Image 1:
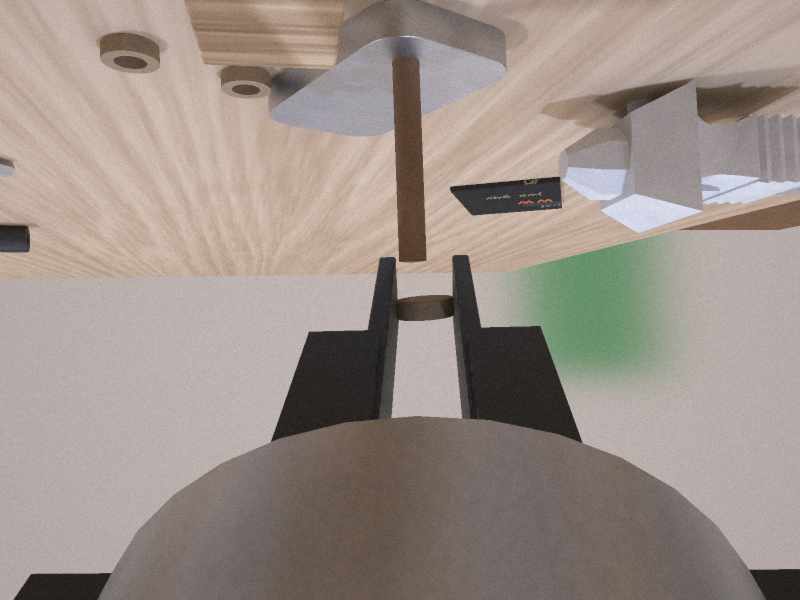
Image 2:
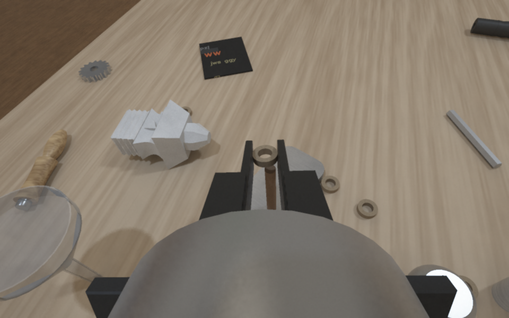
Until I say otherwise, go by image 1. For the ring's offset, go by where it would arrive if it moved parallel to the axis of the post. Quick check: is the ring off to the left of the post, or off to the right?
It's off to the right.

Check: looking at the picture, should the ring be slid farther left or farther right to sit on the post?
Farther left

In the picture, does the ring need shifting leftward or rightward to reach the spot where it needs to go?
It needs shifting leftward.

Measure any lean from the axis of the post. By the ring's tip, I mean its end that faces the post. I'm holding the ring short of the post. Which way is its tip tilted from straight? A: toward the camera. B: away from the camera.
A

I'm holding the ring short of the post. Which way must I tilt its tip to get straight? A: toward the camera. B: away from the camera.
B

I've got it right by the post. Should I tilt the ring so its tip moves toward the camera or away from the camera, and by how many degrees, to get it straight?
Tip away from the camera, 9°

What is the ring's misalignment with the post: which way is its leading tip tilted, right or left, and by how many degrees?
Left, 2 degrees

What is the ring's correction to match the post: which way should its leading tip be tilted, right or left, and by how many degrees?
Right, 2 degrees

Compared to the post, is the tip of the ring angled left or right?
Left.
